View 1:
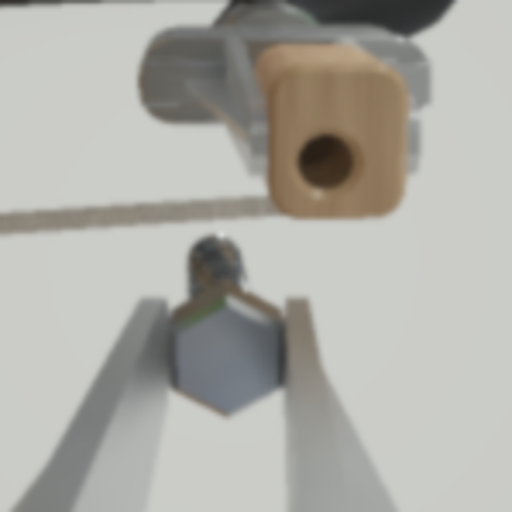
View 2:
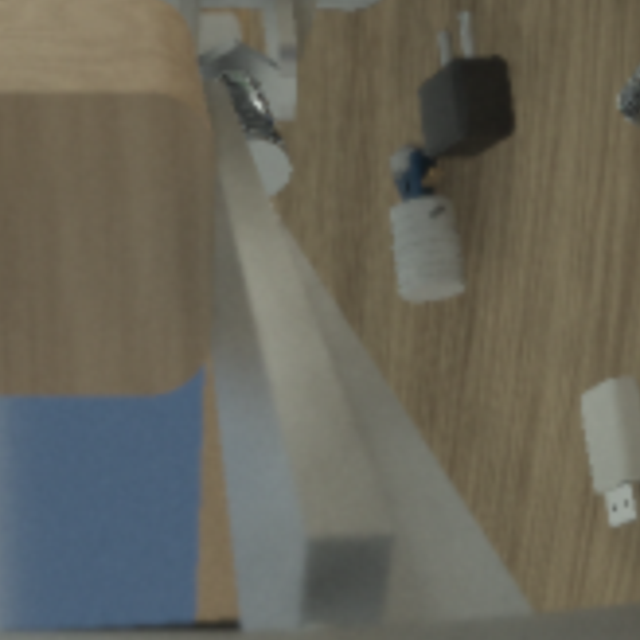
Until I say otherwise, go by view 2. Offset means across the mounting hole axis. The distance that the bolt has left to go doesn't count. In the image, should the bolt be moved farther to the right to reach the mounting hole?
No
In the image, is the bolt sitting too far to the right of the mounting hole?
Yes
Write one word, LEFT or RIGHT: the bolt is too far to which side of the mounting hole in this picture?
RIGHT
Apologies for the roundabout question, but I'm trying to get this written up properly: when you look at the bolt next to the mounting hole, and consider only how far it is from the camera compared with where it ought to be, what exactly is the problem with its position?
It's too far from the camera
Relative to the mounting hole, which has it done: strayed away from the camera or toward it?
away
